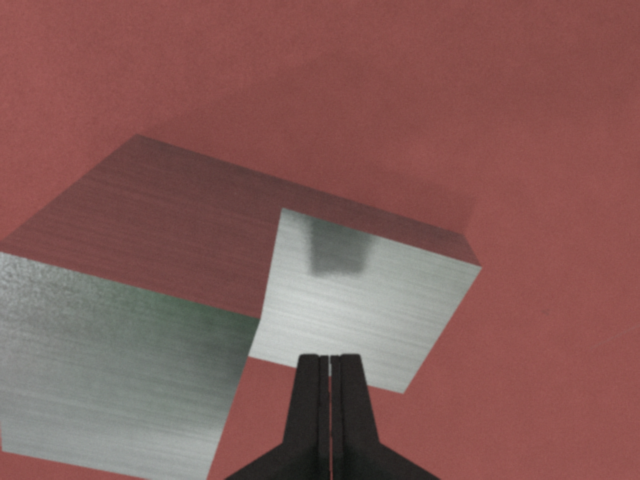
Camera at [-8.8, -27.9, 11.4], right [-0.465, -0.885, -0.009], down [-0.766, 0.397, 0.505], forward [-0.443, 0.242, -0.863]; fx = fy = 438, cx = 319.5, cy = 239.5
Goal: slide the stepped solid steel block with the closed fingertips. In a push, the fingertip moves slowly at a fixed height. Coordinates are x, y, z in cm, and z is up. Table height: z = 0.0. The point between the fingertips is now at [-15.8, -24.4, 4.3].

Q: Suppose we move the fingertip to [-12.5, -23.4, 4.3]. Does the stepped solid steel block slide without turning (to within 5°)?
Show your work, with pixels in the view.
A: The push goes from [329, 378] to [212, 294].
In the view, it goes mostly left.
The center of mass is at [225, 294]. Projected to the push's height, it's at [208, 349].
The push's line passes above the center of mass.
Pushing left, above the center of mass, turns it counterclockwise.
Answer: No

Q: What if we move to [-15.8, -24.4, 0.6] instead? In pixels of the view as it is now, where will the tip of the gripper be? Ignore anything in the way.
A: [328, 282]

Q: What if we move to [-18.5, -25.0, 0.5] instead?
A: [382, 334]
